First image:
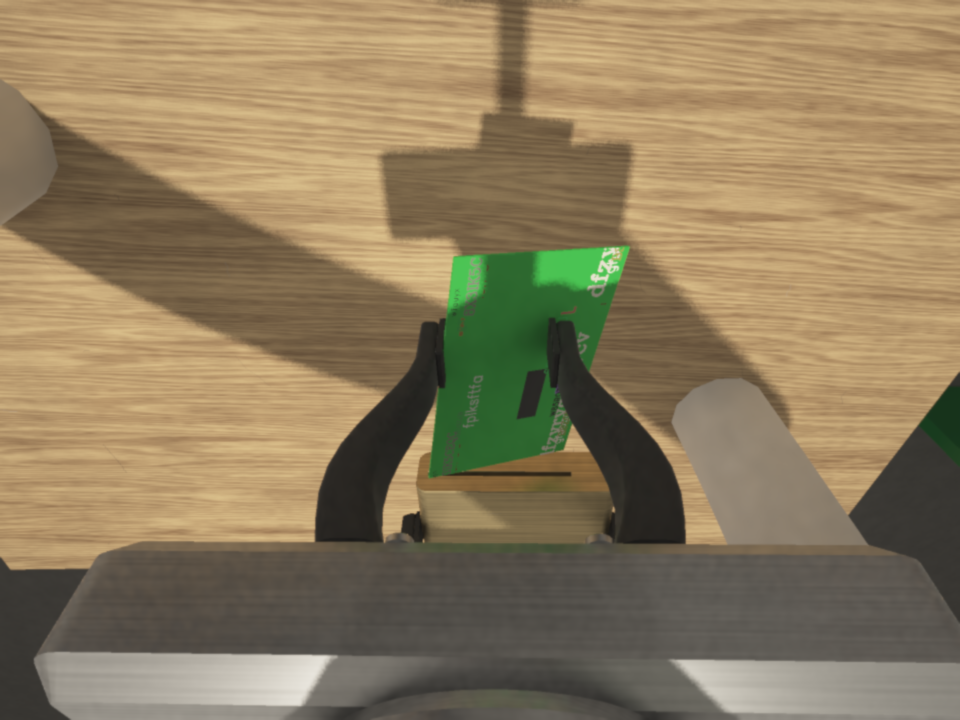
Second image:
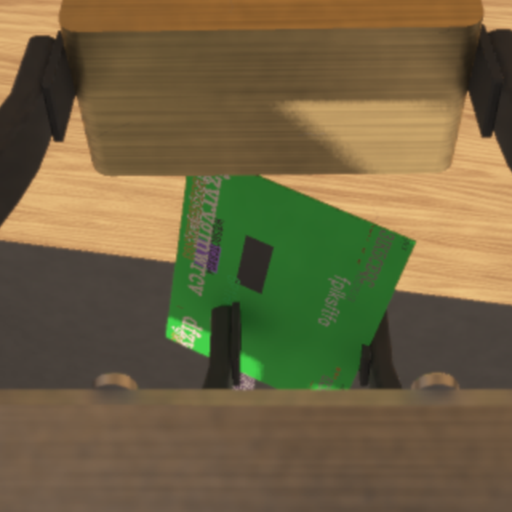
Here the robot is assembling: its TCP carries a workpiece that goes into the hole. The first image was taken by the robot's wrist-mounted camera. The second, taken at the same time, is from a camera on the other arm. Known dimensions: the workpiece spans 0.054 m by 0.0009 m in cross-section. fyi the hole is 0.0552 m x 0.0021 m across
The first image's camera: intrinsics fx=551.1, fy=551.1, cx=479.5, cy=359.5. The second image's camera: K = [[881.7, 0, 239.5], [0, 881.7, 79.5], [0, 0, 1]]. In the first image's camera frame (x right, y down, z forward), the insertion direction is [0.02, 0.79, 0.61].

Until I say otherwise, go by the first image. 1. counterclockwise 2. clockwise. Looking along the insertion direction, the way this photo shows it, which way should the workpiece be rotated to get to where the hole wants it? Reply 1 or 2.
2

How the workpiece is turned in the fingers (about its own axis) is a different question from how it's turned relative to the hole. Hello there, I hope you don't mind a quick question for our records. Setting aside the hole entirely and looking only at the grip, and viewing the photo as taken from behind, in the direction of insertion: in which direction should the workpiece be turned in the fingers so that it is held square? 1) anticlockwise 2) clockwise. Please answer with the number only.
2

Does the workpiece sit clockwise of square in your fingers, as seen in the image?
No

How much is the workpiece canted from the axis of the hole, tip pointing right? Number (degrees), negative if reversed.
-9

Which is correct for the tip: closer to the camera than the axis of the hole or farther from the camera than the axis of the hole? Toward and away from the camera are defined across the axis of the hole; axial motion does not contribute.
closer

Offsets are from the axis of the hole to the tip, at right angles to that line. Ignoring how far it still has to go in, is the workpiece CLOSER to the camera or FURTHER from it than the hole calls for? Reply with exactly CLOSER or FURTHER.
CLOSER
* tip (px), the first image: [499, 463]
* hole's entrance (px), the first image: [499, 473]
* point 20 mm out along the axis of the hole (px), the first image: [499, 436]
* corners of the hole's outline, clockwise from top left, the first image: [429, 471], [570, 471], [570, 476], [428, 475]
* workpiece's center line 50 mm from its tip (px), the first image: [523, 355]
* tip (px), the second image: [300, 193]
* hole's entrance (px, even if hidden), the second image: [300, 143]
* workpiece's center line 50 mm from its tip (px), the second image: [267, 310]
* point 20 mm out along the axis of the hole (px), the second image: [298, 200]
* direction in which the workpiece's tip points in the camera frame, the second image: [0.12, -0.70, -0.70]
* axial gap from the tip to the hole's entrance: 11 mm
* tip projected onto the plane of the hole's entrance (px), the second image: [301, 160]
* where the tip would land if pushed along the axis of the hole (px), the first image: [499, 483]
